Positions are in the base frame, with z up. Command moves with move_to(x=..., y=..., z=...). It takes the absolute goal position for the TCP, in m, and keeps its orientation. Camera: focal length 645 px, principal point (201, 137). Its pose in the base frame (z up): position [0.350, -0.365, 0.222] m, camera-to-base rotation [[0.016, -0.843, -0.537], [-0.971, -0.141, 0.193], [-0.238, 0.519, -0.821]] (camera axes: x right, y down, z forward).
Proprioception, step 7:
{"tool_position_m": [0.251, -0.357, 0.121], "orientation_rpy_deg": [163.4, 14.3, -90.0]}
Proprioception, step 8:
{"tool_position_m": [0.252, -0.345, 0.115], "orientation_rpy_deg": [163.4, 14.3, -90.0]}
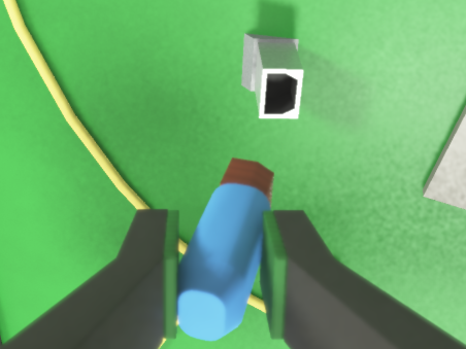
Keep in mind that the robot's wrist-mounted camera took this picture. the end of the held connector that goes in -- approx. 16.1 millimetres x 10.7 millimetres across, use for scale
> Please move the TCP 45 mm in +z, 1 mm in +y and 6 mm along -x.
move_to(x=0.246, y=-0.344, z=0.160)

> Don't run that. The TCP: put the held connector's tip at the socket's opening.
move_to(x=0.242, y=-0.344, z=0.046)

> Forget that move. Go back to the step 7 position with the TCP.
move_to(x=0.251, y=-0.357, z=0.121)
